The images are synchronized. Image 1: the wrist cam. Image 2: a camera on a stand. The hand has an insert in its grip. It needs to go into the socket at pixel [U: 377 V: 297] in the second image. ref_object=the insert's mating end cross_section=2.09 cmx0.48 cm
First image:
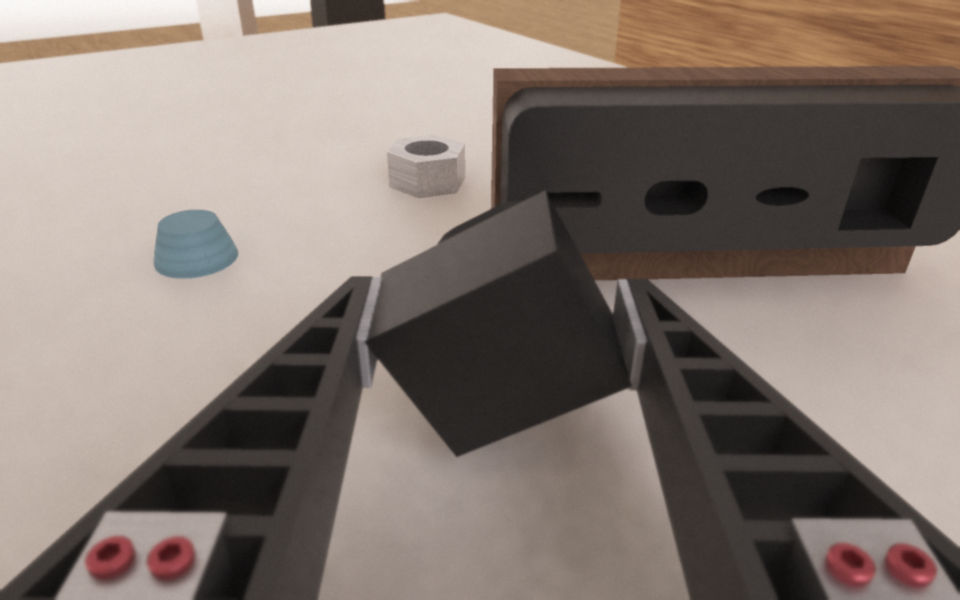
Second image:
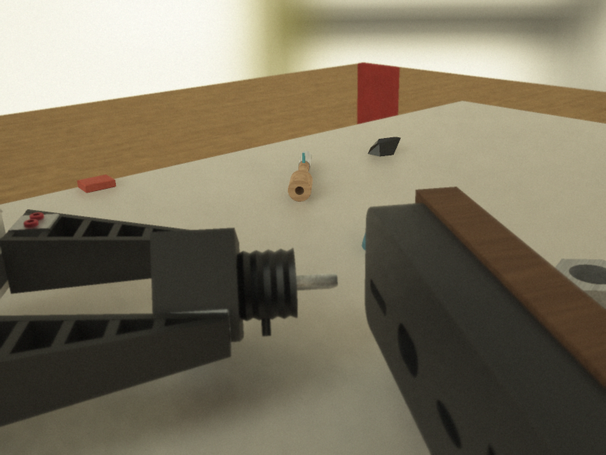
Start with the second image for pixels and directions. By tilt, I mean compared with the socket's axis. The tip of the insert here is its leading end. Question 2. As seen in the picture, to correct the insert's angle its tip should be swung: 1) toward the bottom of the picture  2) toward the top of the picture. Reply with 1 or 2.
2
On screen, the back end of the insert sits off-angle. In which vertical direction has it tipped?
Up
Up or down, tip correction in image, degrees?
Up 2°
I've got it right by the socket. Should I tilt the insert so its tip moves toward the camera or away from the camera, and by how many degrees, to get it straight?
Tip away from the camera, 3°
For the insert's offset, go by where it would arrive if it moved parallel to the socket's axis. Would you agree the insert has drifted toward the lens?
No
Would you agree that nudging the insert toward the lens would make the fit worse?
No
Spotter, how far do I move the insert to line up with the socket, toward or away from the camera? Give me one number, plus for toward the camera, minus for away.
+21.7 mm
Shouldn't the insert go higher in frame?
No
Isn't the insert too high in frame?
Yes
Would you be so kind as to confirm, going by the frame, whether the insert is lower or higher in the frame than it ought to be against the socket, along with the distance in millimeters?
Higher, 7.1 mm
